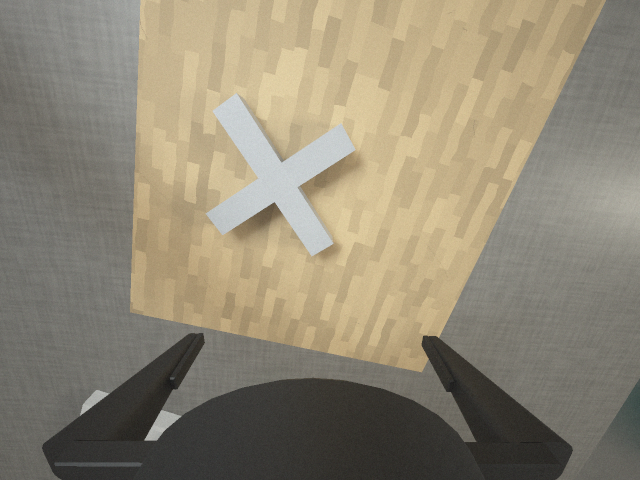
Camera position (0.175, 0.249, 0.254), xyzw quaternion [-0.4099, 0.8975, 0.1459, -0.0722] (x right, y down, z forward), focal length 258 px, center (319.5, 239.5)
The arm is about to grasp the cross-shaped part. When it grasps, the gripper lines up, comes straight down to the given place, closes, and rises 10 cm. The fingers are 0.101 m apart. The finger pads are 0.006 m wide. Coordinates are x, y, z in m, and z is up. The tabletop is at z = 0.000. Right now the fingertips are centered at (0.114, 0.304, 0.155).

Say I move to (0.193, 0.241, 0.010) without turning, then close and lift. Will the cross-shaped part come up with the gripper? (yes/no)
no

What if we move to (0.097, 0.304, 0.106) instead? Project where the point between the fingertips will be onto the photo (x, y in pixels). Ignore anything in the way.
(331, 304)

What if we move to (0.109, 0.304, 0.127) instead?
(320, 311)

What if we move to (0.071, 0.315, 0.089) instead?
(342, 321)

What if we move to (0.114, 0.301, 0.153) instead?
(319, 331)
